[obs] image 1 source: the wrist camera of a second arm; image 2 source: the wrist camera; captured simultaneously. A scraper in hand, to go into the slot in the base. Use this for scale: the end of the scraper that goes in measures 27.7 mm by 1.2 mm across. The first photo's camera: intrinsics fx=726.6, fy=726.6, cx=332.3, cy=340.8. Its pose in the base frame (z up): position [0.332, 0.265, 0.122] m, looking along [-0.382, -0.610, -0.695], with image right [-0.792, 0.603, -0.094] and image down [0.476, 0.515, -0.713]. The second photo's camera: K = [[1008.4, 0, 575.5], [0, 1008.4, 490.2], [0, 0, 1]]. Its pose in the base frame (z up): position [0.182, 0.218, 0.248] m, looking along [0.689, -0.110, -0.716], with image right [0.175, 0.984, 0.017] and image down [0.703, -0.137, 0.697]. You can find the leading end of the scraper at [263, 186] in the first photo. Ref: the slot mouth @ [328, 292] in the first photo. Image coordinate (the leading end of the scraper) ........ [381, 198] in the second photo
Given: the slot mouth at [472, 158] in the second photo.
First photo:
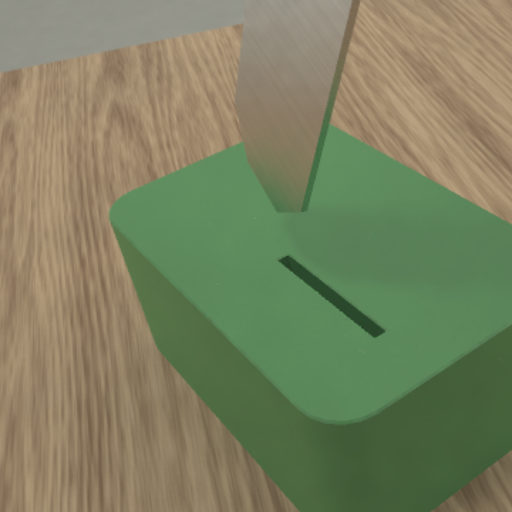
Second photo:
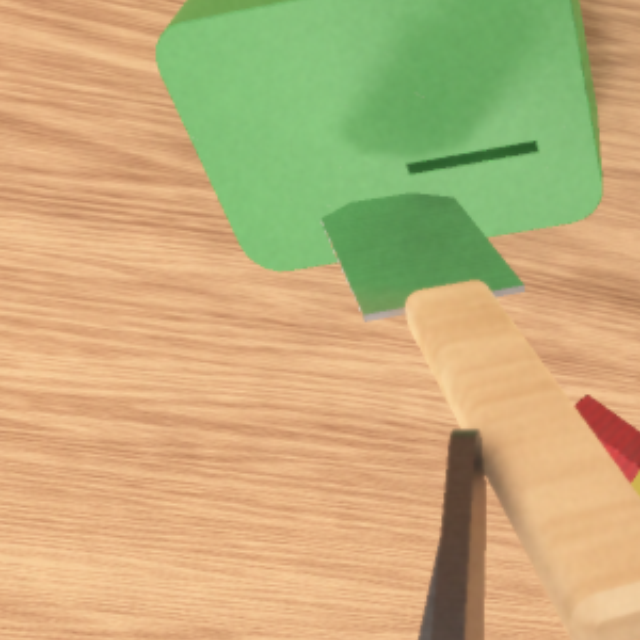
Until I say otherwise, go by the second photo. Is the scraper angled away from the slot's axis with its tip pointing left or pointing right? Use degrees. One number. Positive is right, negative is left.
-16
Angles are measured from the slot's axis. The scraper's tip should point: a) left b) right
b
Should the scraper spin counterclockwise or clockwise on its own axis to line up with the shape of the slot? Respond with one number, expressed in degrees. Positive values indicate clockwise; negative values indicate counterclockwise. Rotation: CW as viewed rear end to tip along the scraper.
-9
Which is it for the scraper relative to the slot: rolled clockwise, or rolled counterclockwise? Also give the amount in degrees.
clockwise, 9°
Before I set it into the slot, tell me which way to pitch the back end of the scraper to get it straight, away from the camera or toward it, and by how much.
Away from the camera by 15°
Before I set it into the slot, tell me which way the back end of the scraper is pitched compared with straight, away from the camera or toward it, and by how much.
Toward the camera by 15°
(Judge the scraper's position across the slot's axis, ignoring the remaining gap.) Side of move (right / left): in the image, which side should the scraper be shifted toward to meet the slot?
Right
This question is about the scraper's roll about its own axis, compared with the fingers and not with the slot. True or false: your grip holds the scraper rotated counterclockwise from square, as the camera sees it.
True
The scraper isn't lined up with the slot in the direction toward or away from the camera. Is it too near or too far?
Too far
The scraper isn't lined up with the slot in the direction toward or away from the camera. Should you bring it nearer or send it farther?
Nearer
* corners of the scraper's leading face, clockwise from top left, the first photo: [247, 162], [250, 161], [280, 211], [276, 212]
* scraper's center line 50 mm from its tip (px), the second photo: [436, 287]
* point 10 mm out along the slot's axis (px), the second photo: [469, 180]
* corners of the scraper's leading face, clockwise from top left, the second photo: [350, 202], [411, 192], [411, 195], [351, 205]
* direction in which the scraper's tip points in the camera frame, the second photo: [-0.34, -0.53, 0.78]
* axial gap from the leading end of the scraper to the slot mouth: 13 mm
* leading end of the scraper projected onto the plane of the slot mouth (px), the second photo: [388, 169]
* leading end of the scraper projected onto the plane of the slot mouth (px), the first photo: [274, 245]
